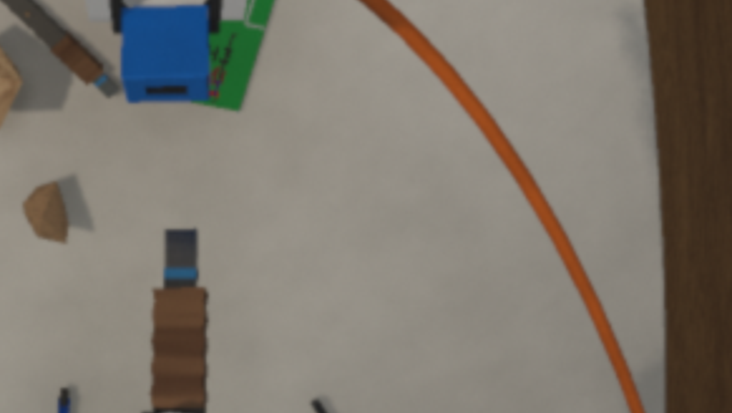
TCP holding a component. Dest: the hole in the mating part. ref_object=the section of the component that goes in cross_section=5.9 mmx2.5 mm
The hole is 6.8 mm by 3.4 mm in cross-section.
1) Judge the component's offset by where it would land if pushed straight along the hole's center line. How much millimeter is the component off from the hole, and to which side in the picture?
2.5 mm to the right
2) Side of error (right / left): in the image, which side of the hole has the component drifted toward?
Right
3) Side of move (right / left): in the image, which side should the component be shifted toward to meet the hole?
Left
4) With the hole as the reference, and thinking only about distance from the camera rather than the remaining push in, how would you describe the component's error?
Further from the camera than the target
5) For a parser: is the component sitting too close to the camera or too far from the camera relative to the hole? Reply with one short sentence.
It is too far from the camera.
